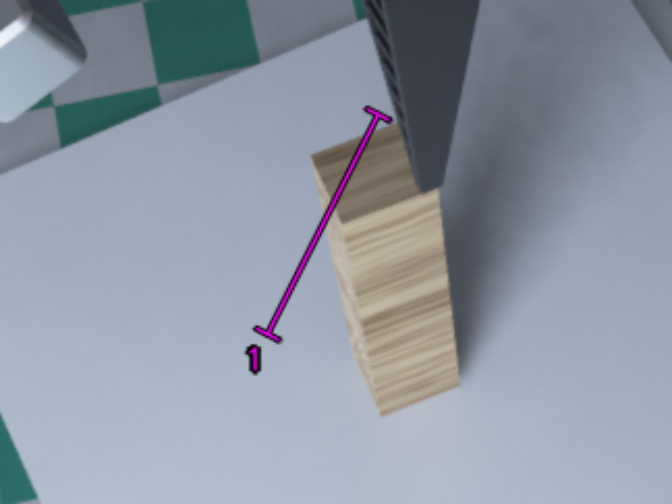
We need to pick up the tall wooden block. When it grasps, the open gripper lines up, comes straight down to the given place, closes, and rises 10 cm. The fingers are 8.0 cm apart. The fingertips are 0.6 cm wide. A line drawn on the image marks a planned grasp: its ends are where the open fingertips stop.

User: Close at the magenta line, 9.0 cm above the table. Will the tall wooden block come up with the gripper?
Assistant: No
